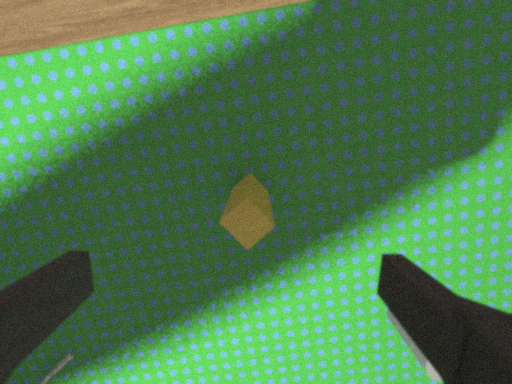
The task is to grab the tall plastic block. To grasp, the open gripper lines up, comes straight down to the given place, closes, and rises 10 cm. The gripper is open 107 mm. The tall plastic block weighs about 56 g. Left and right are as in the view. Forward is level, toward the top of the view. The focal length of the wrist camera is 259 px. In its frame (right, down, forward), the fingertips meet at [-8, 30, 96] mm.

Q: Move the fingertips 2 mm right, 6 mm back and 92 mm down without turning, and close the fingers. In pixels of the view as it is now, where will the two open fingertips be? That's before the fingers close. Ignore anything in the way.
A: [174, 212] and [322, 213]

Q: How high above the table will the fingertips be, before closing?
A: 76 mm

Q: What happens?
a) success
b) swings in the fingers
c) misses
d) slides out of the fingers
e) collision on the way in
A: a
